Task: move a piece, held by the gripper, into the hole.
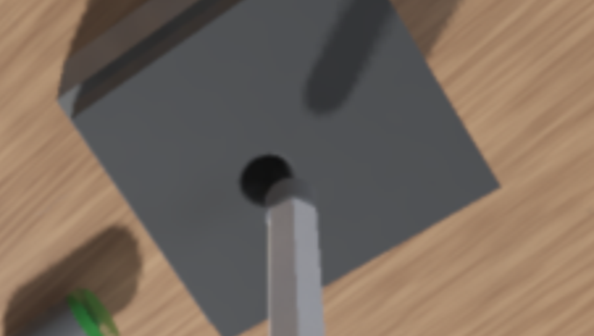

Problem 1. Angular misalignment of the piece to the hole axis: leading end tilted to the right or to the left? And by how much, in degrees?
Right, 6 deg
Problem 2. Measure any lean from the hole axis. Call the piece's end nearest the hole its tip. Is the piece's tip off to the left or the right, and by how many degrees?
The right, 6°
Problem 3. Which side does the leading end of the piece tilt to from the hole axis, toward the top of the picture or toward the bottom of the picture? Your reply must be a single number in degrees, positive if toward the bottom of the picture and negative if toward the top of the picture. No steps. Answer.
-15
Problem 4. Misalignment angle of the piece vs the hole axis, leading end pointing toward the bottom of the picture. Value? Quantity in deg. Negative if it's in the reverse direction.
-15
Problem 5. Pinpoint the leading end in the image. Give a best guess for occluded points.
[291, 196]
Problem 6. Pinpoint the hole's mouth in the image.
[267, 179]
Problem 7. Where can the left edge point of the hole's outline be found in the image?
[241, 178]
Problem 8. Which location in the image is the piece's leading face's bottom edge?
[288, 213]
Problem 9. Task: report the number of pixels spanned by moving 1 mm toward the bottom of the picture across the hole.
4.3
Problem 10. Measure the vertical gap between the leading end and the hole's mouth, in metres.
0.017 m
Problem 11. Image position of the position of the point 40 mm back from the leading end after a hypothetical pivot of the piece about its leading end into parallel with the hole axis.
[330, 248]
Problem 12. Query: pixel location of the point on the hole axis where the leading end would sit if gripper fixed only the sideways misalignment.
[279, 196]
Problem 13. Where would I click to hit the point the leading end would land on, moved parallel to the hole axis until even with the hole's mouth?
[279, 180]
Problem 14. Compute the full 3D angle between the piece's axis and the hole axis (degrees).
16 deg
